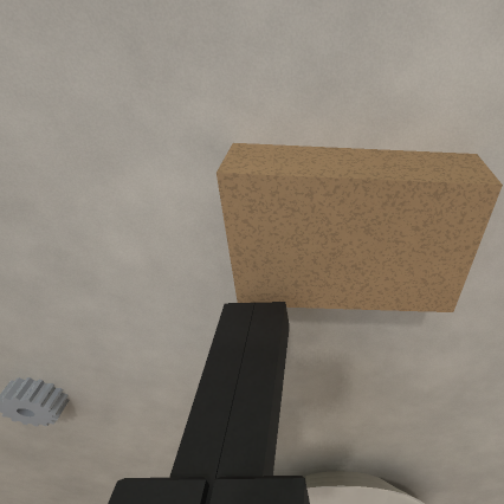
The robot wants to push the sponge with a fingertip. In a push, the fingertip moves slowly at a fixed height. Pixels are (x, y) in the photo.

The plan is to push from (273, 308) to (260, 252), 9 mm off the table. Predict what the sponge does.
It slides, and turns clockwise by about 20° (seen from above).
